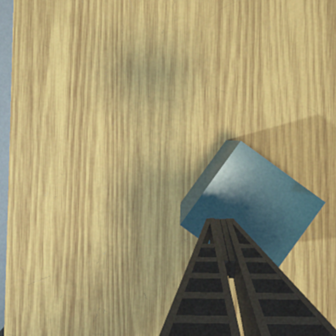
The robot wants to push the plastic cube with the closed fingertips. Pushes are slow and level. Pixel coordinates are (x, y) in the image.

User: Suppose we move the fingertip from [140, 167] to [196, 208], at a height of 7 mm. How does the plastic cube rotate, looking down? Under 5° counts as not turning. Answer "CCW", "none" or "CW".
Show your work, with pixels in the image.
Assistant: In the image, it goes mostly right.
The center of mass is at [242, 202]. Projected to the push's height, it's at [236, 196].
The push's line passes below the center of mass.
Pushing right, below the center of mass, turns it counterclockwise.
Answer: CCW
